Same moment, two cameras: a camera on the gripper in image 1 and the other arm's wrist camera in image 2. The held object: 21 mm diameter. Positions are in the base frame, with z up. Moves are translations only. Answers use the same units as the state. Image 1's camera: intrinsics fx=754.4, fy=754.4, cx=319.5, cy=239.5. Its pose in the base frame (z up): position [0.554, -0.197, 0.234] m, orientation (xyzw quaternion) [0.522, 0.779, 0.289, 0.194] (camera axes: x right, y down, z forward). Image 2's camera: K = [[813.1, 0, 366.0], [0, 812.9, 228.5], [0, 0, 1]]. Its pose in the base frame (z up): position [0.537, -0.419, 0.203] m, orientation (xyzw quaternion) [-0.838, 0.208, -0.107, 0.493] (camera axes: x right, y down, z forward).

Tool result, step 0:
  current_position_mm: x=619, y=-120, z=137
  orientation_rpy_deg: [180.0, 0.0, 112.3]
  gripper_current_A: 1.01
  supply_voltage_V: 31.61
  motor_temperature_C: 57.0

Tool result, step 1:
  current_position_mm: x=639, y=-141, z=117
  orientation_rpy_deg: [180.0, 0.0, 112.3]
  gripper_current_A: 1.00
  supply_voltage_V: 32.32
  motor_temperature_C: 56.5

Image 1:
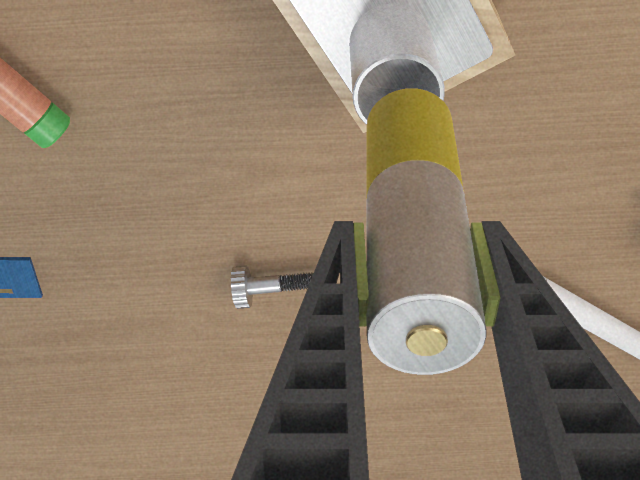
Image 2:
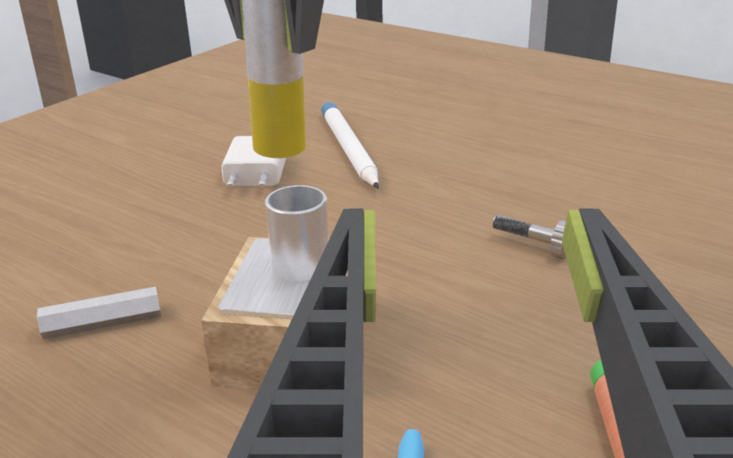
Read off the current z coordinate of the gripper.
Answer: 117 mm
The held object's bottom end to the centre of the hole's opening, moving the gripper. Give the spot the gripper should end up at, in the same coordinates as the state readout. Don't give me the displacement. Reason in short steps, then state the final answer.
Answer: Now at x=639, y=-141, z=117
Move by x=6, y=2, z=-26
x: 639 + 6 = 645
y: -141 + 2 = -139
z: 117 - 26 = 91
So: x=645, y=-139, z=91
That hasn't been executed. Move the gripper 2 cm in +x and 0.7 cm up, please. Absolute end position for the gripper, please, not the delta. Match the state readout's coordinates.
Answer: x=659, y=-141, z=124
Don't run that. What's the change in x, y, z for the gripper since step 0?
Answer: x=20, y=-21, z=-20
